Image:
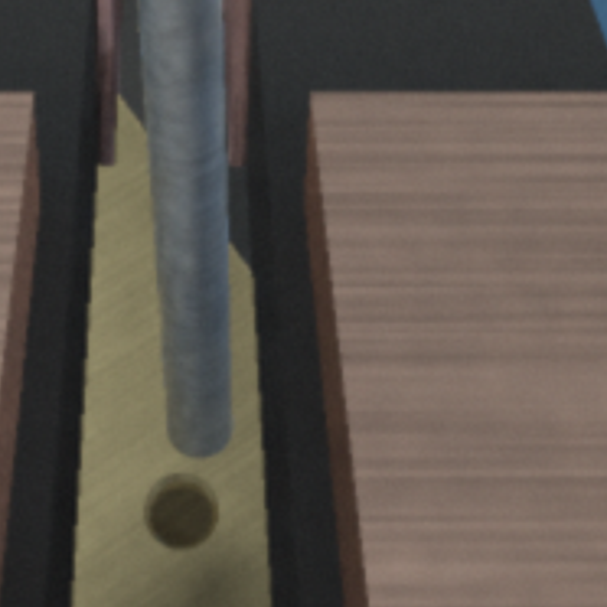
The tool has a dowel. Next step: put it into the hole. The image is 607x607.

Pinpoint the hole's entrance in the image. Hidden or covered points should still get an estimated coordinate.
(181, 510)
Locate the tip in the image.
(199, 428)
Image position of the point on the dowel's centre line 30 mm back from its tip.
(185, 116)
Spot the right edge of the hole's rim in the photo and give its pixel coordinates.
(212, 509)
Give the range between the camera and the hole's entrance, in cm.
12.6 cm
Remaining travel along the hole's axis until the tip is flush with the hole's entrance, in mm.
15.4 mm
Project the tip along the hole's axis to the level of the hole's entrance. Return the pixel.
(200, 509)
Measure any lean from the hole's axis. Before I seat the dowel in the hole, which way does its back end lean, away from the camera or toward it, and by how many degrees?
Away from the camera, by 11 degrees.
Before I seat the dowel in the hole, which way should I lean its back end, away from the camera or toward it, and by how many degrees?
Toward the camera, by 11 degrees.
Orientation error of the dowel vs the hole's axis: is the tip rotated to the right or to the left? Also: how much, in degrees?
Right, 1°
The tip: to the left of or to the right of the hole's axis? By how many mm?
Right, 1.4 mm
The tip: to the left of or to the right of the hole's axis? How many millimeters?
Right, 1.4 mm
